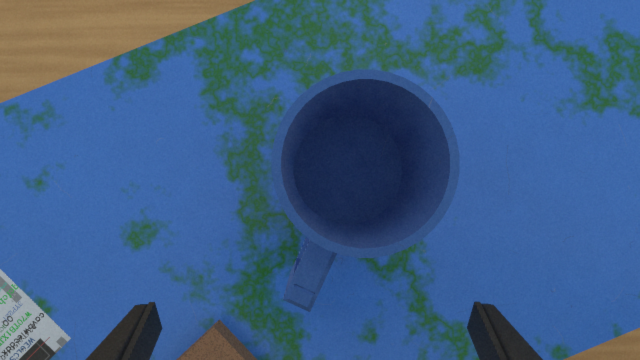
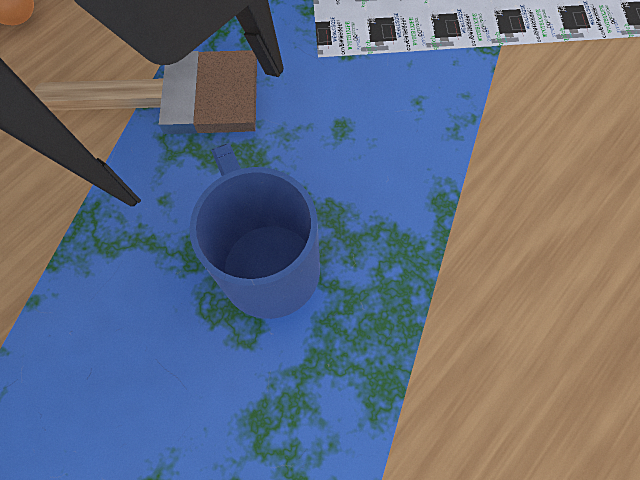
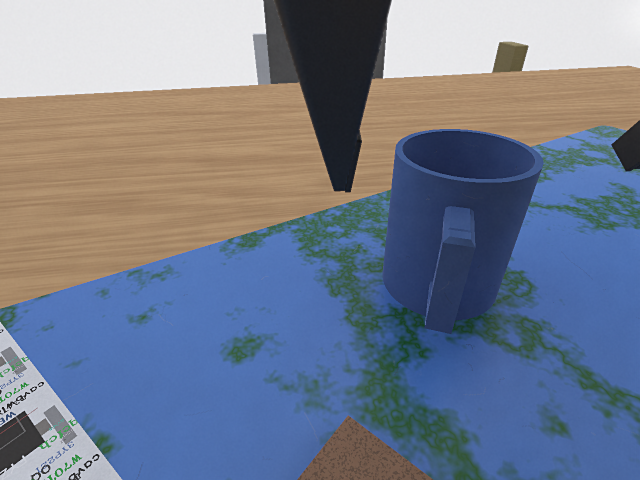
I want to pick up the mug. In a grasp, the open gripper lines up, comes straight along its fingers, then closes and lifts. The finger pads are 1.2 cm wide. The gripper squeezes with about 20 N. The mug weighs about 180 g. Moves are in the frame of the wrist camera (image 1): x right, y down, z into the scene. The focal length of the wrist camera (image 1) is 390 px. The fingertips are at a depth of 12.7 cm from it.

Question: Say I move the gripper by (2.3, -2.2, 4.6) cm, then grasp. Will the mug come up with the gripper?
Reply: Yes

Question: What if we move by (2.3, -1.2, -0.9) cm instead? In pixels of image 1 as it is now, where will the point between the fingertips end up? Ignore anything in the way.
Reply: (391, 286)

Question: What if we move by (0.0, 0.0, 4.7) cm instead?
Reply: (316, 278)
